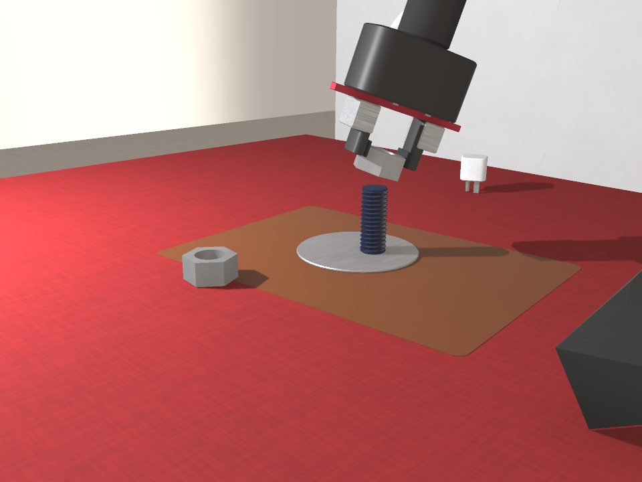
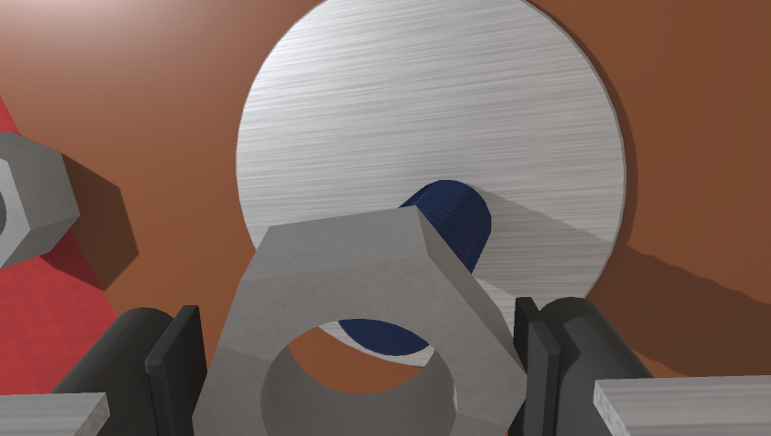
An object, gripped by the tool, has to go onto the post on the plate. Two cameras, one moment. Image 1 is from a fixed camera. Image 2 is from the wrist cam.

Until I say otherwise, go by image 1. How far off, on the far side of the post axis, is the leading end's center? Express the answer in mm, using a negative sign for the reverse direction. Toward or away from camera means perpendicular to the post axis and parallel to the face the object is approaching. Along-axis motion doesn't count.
0.2
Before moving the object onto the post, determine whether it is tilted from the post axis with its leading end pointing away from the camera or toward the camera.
Toward
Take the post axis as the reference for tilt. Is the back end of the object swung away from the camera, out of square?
Yes
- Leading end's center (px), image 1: (375, 172)
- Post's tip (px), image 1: (374, 187)
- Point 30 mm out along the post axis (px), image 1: (376, 153)
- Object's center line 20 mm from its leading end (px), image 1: (382, 151)
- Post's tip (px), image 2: (386, 299)
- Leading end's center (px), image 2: (362, 327)
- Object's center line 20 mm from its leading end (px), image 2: (359, 404)
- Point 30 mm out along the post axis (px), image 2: (319, 383)
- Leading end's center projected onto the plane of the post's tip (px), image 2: (386, 298)
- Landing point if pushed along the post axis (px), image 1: (374, 187)
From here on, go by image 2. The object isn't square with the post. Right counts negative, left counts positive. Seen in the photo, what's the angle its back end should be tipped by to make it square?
18.2°
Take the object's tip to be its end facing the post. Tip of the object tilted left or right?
Left
